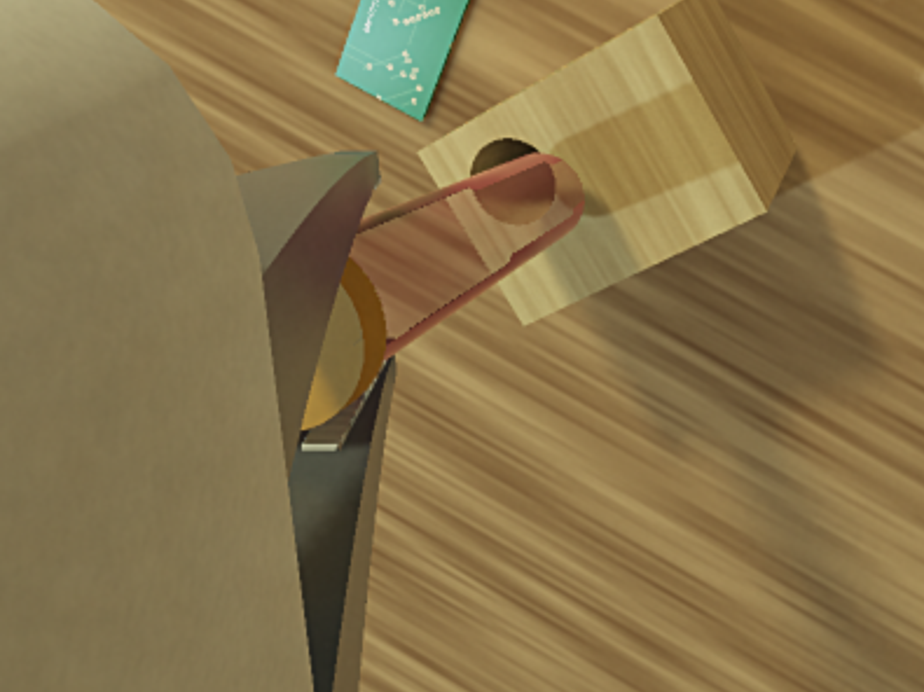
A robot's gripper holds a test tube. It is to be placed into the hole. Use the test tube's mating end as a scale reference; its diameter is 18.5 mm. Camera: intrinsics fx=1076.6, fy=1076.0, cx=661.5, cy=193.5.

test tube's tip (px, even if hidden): (542, 196)
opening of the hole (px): (512, 182)
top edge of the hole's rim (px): (510, 138)
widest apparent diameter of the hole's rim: 91 px
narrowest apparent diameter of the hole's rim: 80 px
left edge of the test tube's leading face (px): (504, 194)
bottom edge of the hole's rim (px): (514, 224)
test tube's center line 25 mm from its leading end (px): (501, 218)
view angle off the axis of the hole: 28°
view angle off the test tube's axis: 20°
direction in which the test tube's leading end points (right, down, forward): [0.19, -0.16, 0.97]
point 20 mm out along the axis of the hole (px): (475, 211)
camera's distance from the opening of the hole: 23.6 cm
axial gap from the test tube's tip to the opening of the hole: 9 mm
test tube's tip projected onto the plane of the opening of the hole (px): (557, 183)
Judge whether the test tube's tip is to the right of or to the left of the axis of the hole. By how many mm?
10 mm right
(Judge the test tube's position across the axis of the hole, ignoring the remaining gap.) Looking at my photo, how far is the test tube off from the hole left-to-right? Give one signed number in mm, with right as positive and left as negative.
+10 mm
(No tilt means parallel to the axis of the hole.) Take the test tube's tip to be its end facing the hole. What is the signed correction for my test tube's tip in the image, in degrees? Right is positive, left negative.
3°
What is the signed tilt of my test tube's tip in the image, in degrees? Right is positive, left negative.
-3°
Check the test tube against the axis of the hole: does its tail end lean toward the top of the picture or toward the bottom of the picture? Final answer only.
up
